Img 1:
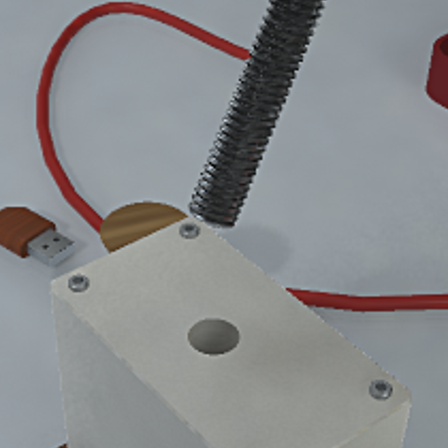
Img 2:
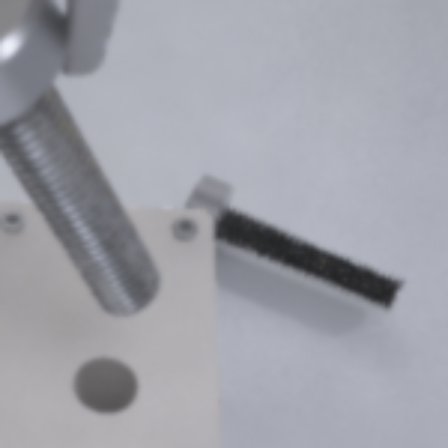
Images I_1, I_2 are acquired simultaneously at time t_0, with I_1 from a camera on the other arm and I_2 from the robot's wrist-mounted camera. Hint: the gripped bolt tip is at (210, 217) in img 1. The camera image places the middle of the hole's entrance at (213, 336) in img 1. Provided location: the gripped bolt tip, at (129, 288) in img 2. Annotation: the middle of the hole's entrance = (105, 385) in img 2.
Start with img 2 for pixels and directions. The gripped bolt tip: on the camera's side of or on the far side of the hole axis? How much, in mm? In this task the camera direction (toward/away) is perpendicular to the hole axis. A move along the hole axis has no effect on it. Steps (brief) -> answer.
Img 2: leading end at (129, 288), hole at (105, 385)
Img 1: leading end at (210, 217), hole at (213, 336)
Let g be the gap along the axis, d the offset away from img 2's camera, and s the offset to the right in img 2
s ≈ 0.4 mm
In img 2 it looks 14.5 mm out along the axis: 0.52 g + 0.85 d = 14.5
In img 1 it looks 23.0 mm out along the axis: 0.72 g - 0.61 d - 0.34 s = 23.0
Solving: g = 30.7 mm, d = -1.7 mm
Answer: Camera's side, 1.7 mm

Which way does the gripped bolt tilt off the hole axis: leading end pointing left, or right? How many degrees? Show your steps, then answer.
Leading end at (129, 288)
30 mm back along its center line: (54, 164)
If it were straight, that would be at (161, 149)
The difference has a component of 102.1 px left
At about 7.91 px/mm, that's 102.1 / 7.91 = 12.9 mm
Its top leans asin(12.9 / 30) = 25° that way, so its leading end points right
Answer: Right, 25 degrees

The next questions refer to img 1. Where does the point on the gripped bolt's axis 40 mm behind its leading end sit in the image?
(290, 20)

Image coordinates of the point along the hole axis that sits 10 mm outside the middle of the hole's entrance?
(214, 301)

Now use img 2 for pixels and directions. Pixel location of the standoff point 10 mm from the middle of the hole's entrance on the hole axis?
(112, 353)

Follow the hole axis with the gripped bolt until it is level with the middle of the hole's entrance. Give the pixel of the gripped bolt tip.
(105, 395)

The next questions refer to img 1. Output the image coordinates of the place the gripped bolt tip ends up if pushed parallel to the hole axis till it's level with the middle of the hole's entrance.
(208, 331)
